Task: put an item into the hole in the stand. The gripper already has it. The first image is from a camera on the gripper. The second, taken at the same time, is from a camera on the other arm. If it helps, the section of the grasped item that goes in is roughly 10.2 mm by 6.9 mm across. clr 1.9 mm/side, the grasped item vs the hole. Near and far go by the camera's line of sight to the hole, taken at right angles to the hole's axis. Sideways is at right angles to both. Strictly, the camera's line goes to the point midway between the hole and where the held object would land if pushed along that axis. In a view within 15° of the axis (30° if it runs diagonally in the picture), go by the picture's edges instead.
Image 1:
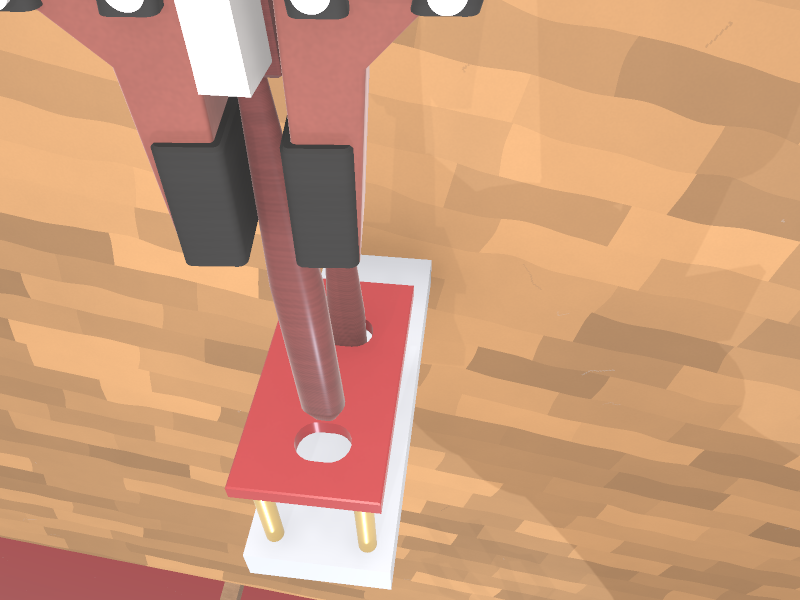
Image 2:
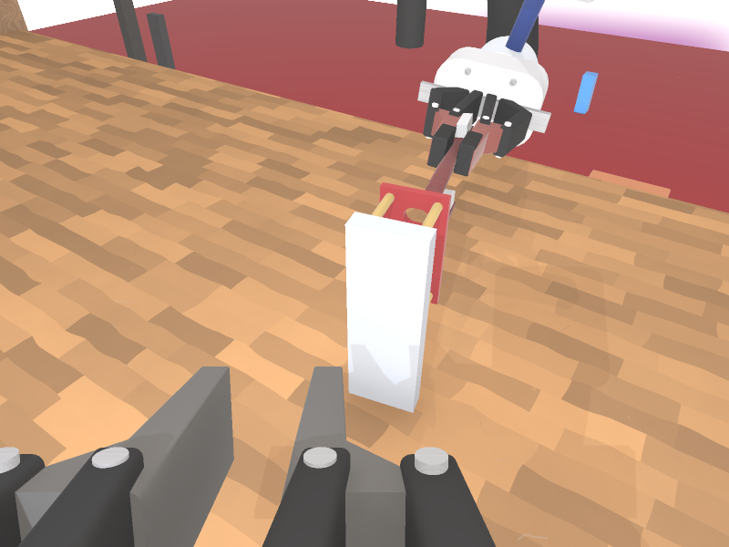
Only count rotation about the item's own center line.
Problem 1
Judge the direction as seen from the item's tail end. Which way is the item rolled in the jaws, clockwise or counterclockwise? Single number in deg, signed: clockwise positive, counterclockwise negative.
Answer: 9

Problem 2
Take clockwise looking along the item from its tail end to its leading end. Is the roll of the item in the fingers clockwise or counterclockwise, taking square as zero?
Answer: clockwise

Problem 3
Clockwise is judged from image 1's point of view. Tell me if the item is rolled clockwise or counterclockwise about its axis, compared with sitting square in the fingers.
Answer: clockwise
